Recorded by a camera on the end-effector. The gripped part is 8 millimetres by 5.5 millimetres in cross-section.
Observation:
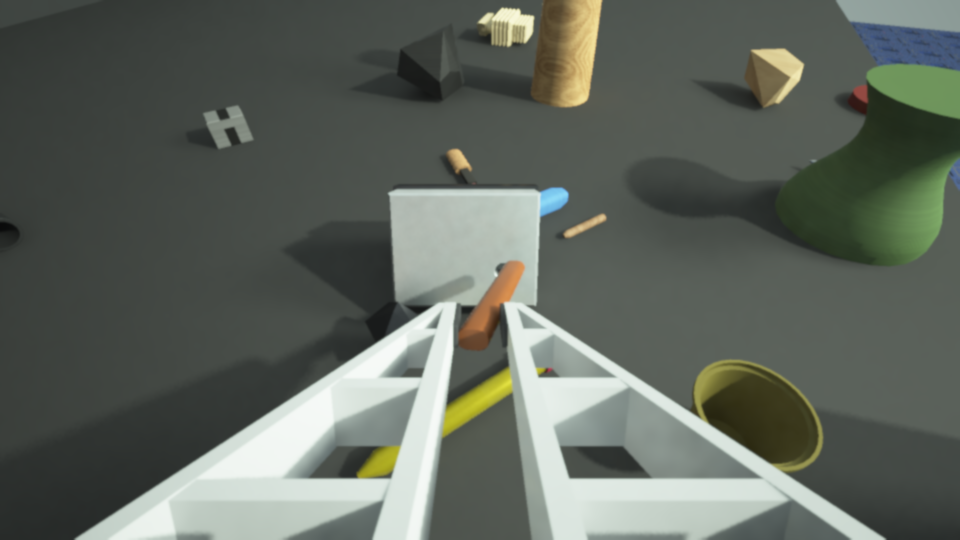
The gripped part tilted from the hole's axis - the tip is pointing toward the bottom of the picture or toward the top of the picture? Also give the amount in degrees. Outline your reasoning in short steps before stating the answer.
Tip at (514, 267)
50 mm back along its center line: (488, 312)
If it were straight, that would be at (529, 313)
The difference has a component of 0.2 px toward the bottom of the picture
At about 3.46 px/mm, that's 0.2 / 3.46 = 0.1 mm
Its tail end leans asin(0.1 / 50) = 0° that way
Answer: 0 degrees

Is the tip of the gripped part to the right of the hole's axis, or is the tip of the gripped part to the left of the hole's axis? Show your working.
Tip at (514, 267), hole at (505, 270)
Gap along the axis ≈ 12.5 mm
Pushed straight in, it lands at (512, 259)
Its miss has a component of 6.2 px right
Scale that way ≈ 2.42 px/mm
Offset = 6.2 / 2.42 = 2.6 mm
Answer: right

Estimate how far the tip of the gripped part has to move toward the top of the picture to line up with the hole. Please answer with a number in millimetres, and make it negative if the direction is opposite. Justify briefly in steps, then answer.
Tip at (514, 267), hole at (505, 270)
Gap along the axis ≈ 12.5 mm
Pushed straight in, it lands at (512, 259)
Its miss has a component of 10.9 px toward the top of the picture
Scale that way ≈ 2.34 px/mm
Offset = 10.9 / 2.34 = 4.7 mm
Answer: -4.7
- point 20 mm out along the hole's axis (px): (509, 284)
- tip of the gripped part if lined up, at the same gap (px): (507, 279)
